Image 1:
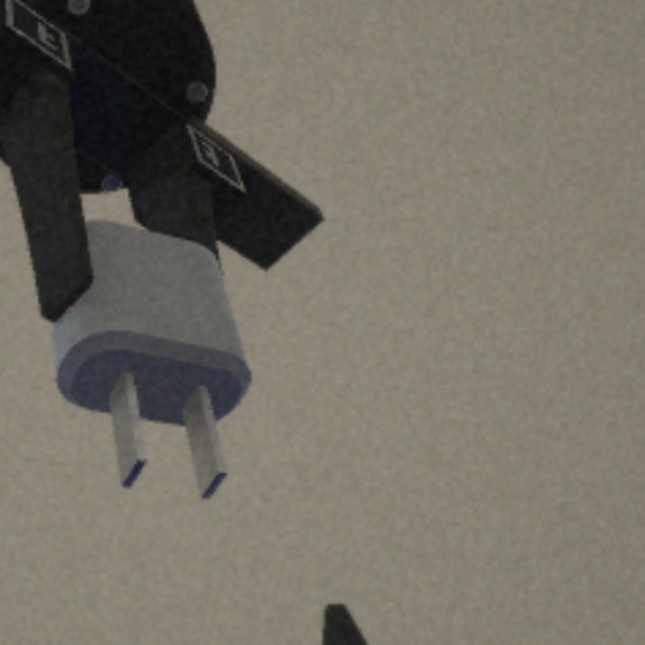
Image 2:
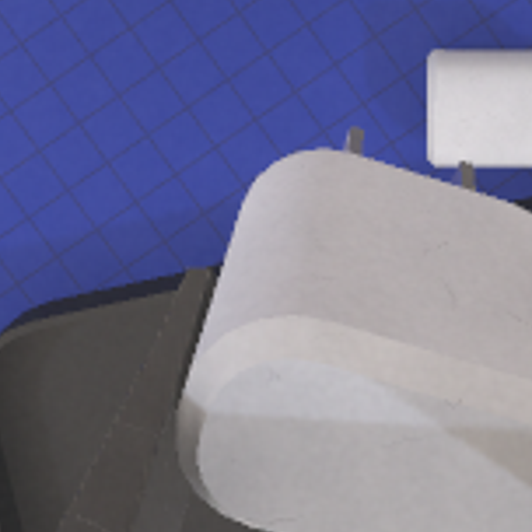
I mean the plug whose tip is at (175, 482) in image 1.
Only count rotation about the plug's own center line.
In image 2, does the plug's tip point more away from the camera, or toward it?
away
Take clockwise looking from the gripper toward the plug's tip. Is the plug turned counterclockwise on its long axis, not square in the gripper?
no
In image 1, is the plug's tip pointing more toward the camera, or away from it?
toward
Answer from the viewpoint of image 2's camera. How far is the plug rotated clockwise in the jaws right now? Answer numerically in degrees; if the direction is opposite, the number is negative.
18.7
